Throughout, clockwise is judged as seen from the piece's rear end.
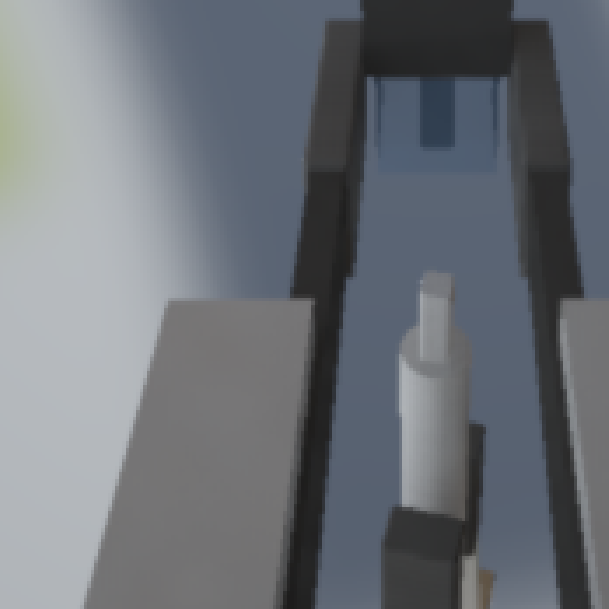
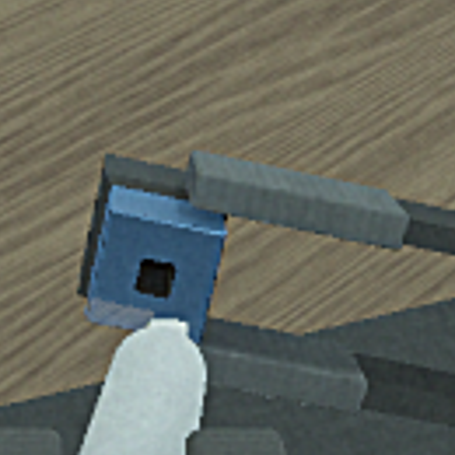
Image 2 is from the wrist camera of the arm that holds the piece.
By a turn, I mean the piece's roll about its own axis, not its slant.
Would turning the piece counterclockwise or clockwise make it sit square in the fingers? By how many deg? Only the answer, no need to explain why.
Counterclockwise, 3 deg
